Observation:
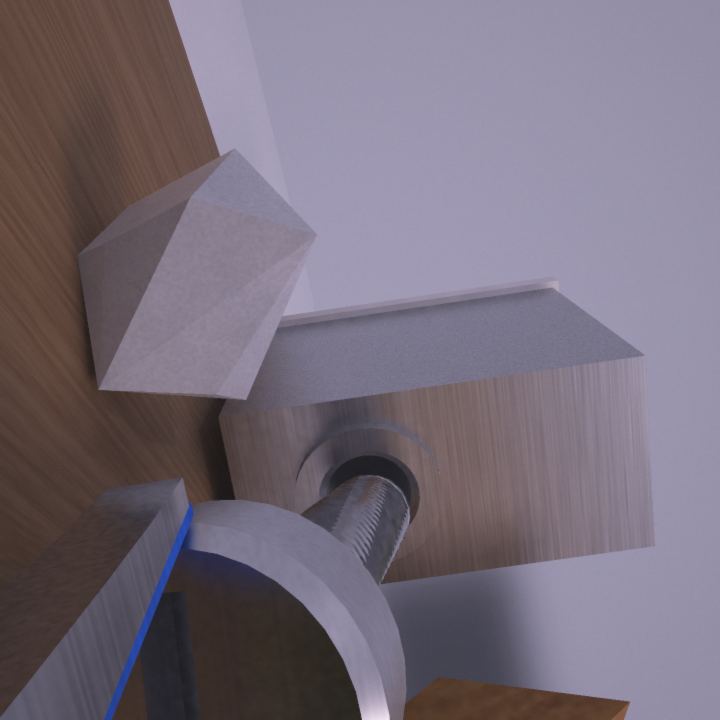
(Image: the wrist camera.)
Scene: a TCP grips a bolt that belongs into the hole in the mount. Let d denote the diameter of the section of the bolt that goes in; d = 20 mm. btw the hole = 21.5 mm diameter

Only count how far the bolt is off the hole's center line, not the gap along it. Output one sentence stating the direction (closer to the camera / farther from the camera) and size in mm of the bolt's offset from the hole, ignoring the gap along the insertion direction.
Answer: The bolt is 1.0 mm farther from the camera.
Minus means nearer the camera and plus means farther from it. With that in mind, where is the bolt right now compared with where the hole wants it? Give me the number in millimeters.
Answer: +1.0 mm
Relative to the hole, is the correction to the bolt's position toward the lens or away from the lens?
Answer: Toward the lens
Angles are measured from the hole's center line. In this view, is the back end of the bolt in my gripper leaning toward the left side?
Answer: Yes
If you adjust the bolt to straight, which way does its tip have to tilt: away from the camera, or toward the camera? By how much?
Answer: Toward the camera, 18 degrees
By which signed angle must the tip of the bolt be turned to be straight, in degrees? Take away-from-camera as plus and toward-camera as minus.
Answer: -18°
